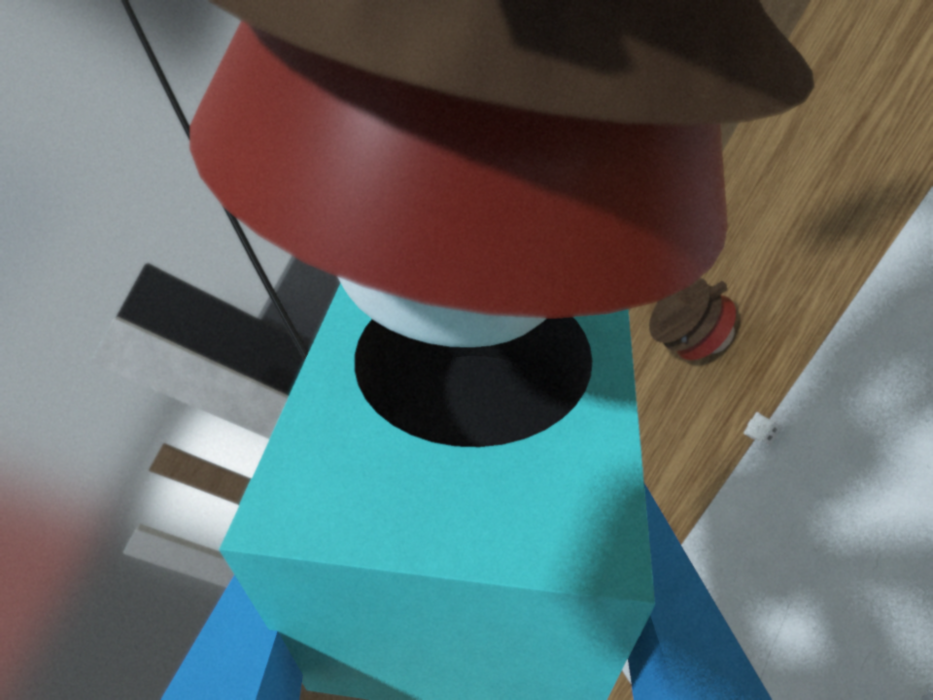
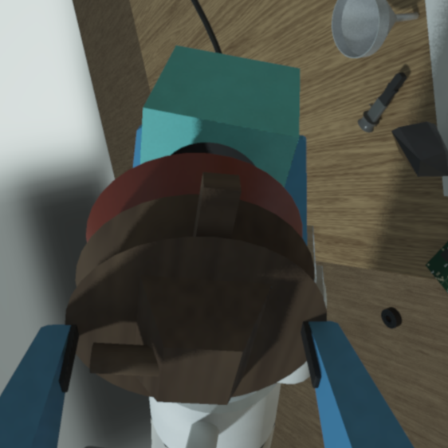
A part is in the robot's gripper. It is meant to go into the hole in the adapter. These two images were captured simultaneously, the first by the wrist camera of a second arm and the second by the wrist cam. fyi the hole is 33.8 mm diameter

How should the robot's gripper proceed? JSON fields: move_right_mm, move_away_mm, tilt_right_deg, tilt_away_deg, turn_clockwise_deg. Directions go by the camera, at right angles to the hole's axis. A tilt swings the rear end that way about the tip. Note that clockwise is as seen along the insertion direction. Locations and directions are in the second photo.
{"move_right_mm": 3.7, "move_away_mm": 2.0, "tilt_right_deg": -10, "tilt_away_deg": 3, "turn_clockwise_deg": 0}
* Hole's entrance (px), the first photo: (472, 351)
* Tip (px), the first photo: (447, 272)
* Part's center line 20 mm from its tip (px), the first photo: (475, 126)
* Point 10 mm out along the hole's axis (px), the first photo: (472, 296)
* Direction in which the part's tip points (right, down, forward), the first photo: [-0.17, 0.71, 0.68]
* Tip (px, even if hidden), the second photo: (194, 203)
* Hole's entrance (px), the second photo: (210, 187)
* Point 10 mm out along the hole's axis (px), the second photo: (205, 207)
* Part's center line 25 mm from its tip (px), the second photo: (195, 262)
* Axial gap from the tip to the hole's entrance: 12 mm
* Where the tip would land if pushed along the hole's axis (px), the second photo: (200, 179)
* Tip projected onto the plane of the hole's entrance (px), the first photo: (450, 338)
